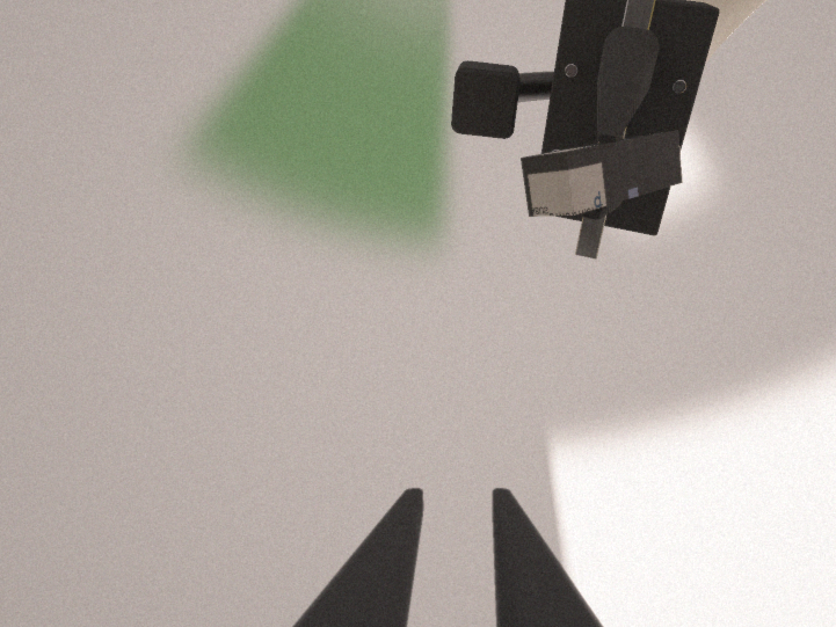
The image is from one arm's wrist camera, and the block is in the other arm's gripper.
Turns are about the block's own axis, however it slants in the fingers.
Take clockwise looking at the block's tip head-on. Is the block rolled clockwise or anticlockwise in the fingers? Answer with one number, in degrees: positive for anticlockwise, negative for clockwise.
22

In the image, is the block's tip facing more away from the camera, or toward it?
toward

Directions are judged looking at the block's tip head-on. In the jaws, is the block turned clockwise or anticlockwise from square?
anticlockwise

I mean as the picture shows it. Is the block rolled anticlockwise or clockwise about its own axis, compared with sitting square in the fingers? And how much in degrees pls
anticlockwise, 22°
